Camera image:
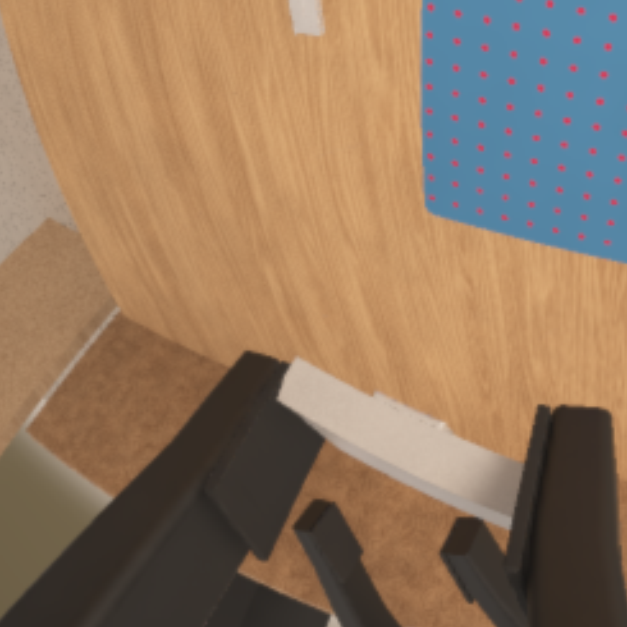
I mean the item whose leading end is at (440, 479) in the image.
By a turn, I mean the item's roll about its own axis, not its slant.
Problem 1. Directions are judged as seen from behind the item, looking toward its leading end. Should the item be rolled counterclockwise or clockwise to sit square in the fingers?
Counterclockwise
